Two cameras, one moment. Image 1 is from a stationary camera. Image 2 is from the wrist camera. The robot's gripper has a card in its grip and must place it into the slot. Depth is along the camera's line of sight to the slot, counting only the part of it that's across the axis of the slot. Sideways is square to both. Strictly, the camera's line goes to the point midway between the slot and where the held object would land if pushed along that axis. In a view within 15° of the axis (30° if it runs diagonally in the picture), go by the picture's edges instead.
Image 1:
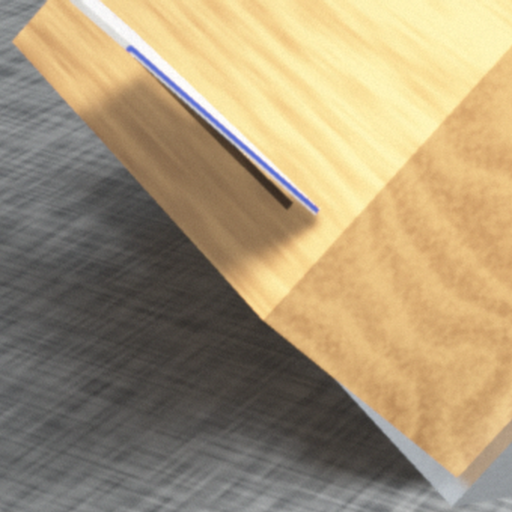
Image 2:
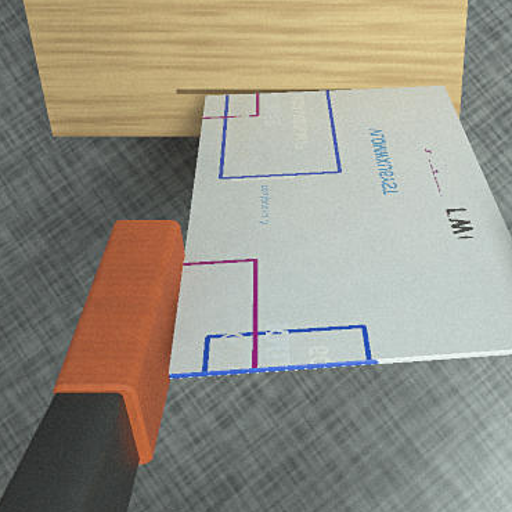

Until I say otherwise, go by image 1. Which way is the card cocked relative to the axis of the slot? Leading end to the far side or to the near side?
far side

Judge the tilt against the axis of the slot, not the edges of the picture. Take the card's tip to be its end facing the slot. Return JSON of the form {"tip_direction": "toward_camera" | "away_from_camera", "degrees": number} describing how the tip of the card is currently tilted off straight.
{"tip_direction": "away_from_camera", "degrees": 5.7}

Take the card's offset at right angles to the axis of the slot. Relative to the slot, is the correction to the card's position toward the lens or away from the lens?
Away from the lens
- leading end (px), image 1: [219, 117]
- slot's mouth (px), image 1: [207, 124]
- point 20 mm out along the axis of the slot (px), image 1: [104, 35]
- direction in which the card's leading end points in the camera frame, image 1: [0.60, 0.46, 0.65]
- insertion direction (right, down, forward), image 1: [0.65, 0.50, 0.57]
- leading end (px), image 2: [326, 92]
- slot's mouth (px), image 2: [293, 91]
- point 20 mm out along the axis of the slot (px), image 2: [287, 133]
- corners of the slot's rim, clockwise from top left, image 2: [180, 89], [406, 89], [406, 94], [181, 94]
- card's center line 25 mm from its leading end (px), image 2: [334, 146]
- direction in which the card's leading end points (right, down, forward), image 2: [-0.10, -0.51, 0.85]
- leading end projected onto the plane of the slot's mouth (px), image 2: [327, 84]
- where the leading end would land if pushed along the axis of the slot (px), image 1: [239, 135]

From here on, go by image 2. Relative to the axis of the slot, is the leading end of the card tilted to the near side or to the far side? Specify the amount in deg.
far side, 1.0°

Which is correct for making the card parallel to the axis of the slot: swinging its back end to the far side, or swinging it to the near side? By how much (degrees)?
far side, 1.0°
